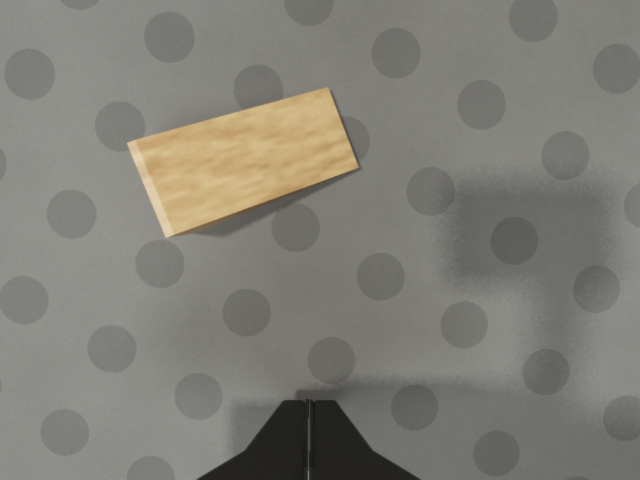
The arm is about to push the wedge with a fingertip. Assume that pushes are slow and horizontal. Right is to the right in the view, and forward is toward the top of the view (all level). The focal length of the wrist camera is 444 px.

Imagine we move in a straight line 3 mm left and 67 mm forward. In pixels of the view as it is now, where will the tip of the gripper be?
(295, 164)

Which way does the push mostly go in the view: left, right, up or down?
up

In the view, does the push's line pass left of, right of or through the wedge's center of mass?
Right of it

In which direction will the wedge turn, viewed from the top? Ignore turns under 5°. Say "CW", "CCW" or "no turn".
CCW
